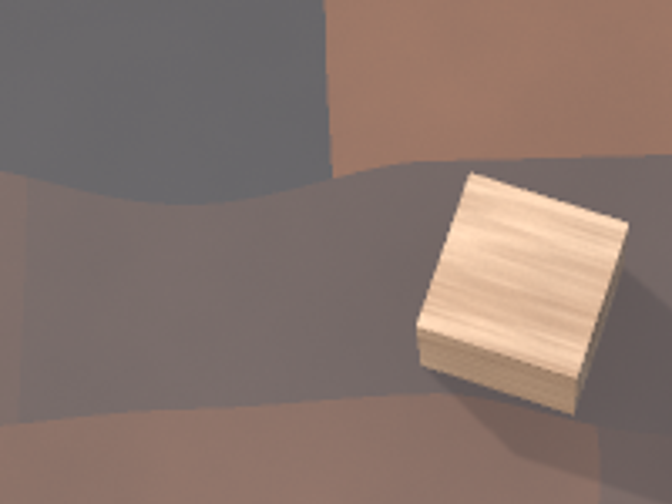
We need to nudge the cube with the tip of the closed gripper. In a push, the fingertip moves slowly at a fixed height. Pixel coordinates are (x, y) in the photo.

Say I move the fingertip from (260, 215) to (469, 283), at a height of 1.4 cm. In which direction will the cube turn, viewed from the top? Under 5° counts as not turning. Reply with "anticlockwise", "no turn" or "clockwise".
no turn
